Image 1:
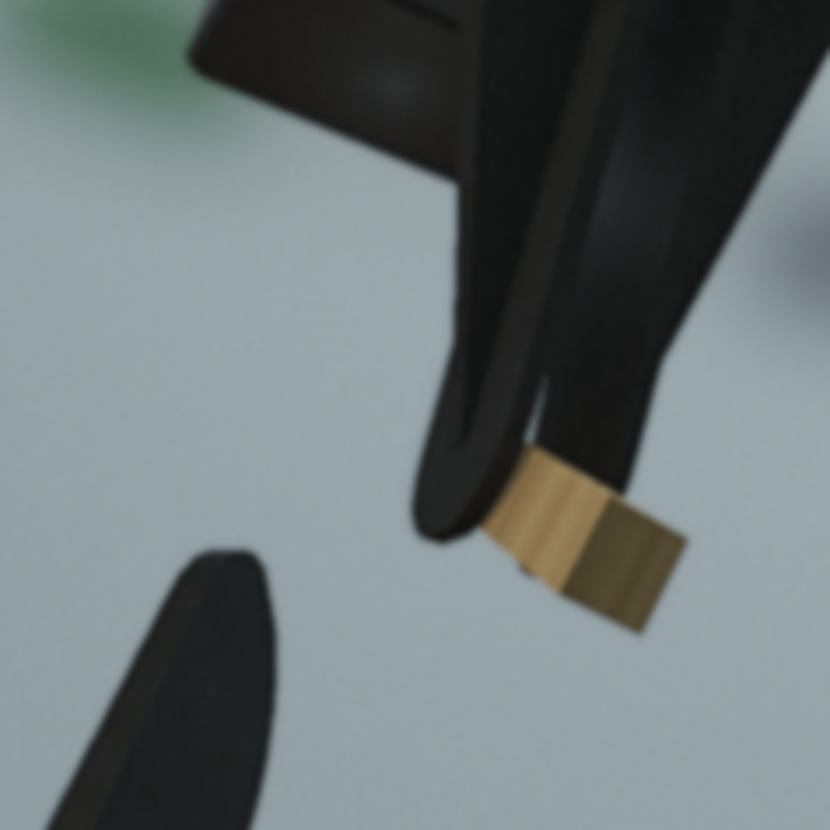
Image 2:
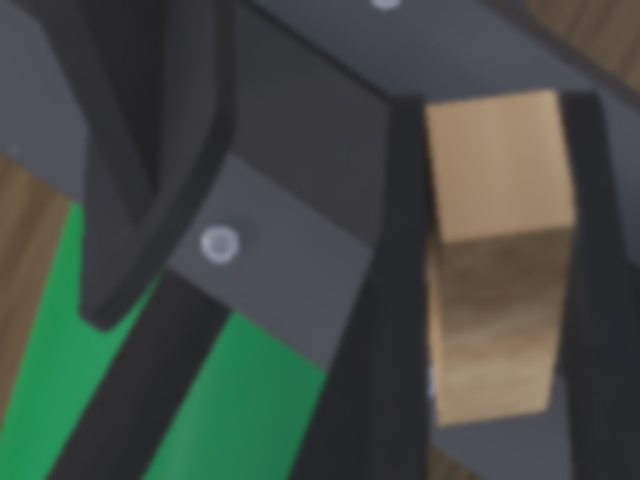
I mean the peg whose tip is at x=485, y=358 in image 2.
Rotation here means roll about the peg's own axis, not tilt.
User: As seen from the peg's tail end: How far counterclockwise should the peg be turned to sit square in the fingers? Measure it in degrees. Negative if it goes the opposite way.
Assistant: -7
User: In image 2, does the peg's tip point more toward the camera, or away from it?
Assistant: away
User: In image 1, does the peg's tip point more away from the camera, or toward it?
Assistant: toward
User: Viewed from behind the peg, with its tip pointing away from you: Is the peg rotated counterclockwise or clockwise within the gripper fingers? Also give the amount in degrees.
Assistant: counterclockwise, 7 degrees
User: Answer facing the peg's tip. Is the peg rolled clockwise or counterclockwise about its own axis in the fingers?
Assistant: clockwise
